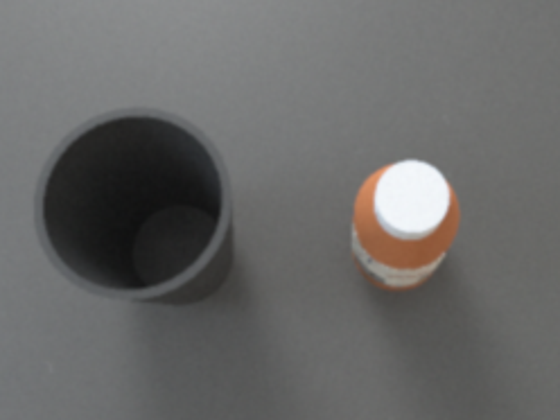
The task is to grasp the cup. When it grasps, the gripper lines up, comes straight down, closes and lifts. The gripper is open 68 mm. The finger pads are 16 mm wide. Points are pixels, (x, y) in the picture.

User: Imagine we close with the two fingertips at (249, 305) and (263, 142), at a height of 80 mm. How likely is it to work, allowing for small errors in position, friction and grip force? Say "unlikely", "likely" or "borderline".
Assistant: unlikely
